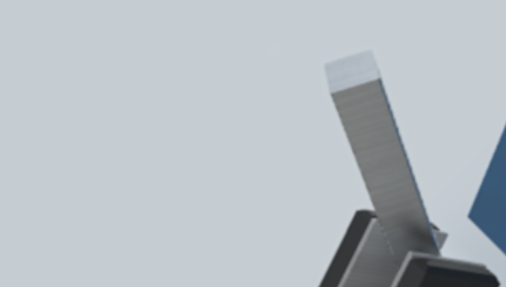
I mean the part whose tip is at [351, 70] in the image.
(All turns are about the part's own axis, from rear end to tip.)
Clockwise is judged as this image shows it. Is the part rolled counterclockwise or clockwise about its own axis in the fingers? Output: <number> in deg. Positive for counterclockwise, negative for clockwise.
-27
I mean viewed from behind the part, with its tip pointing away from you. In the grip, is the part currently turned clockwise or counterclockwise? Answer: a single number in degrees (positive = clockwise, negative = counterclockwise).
-27
